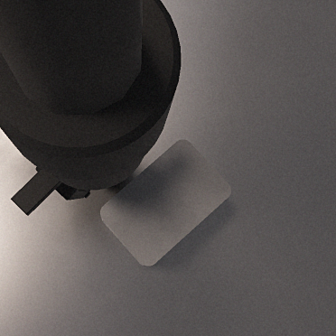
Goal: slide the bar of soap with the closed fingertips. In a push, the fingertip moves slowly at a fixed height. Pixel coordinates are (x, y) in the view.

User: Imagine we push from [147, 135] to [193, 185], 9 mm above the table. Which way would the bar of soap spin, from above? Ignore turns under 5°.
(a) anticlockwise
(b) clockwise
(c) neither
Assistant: b
